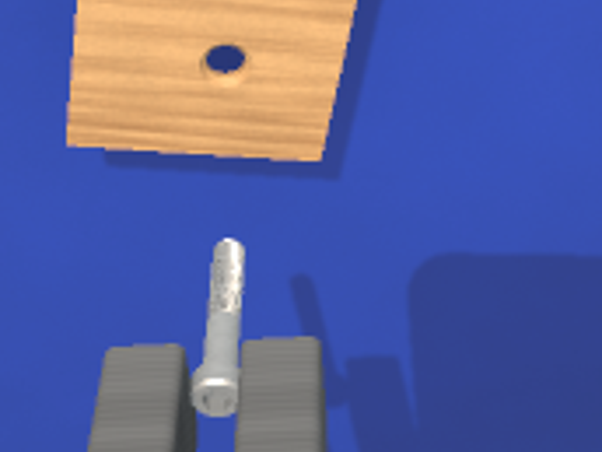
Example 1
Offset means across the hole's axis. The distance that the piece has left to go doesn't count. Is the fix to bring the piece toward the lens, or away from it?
Toward the lens, 10 mm.

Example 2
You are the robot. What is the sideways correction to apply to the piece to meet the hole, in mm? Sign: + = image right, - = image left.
+1 mm

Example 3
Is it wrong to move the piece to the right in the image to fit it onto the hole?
No

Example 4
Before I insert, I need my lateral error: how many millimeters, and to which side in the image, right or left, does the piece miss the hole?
1 mm, left

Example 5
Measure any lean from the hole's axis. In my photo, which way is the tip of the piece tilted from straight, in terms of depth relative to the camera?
Away from the camera

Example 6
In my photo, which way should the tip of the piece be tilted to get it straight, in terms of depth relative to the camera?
Toward the camera

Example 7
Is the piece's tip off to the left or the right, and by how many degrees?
The right, 5°
